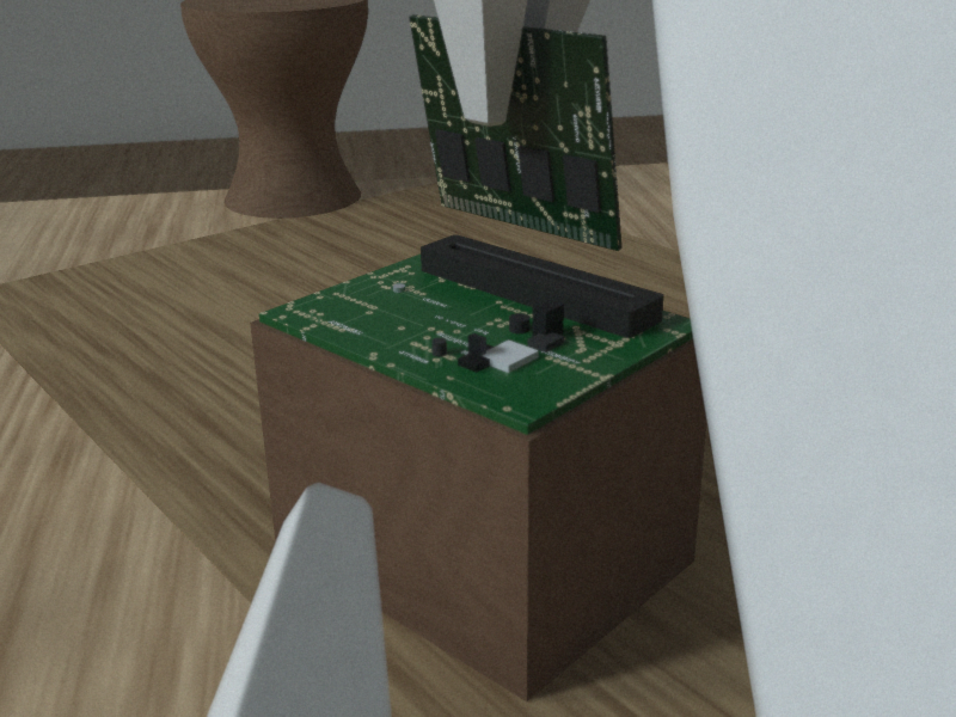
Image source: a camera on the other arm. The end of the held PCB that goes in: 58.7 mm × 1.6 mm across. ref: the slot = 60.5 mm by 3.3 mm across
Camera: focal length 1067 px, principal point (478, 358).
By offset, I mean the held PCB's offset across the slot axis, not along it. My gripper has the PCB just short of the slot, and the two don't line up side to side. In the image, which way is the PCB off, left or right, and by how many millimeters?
Left, 2.3 mm
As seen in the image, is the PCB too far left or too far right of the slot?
Too far left
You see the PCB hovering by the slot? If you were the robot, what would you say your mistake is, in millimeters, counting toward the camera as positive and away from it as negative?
+2.5 mm
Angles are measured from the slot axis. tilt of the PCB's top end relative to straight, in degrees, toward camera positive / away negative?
+7.8°
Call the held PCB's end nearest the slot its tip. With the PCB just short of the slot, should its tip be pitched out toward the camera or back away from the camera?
Out toward the camera
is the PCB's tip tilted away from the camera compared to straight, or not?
yes
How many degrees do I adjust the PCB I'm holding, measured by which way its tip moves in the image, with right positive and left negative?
-6.8°
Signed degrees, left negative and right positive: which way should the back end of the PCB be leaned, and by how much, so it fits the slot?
+6.8°
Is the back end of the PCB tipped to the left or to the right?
left
